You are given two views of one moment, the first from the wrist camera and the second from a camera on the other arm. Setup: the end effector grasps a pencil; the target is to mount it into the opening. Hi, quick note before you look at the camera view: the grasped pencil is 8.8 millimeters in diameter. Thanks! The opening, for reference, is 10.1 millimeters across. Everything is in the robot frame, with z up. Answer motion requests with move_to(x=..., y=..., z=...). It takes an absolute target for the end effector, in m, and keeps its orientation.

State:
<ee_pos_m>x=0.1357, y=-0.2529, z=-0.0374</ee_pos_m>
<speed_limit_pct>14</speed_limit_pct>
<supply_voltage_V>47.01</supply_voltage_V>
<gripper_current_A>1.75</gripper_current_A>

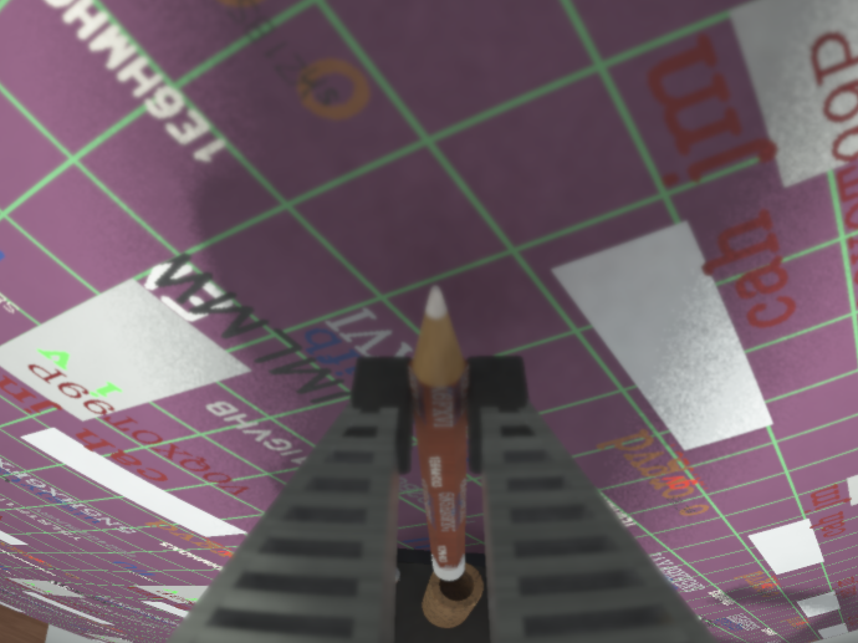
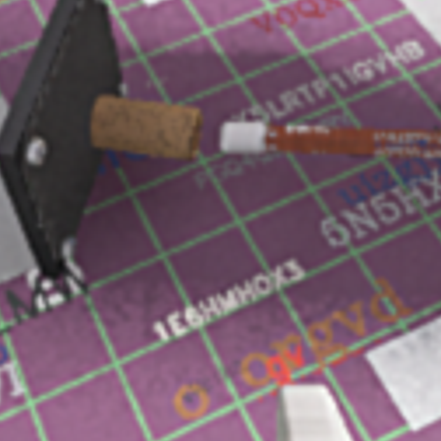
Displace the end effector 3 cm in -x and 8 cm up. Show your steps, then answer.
Now at x=0.1357, y=-0.2529, z=-0.0374
Move by x=-0.0300, y=0.0000, z=0.0800
x: 0.1357 - 0.0300 = 0.1057
y: -0.2529 + 0.0000 = -0.2529
z: -0.0374 + 0.0800 = 0.0426
Answer: move_to(x=0.1057, y=-0.2529, z=0.0426)
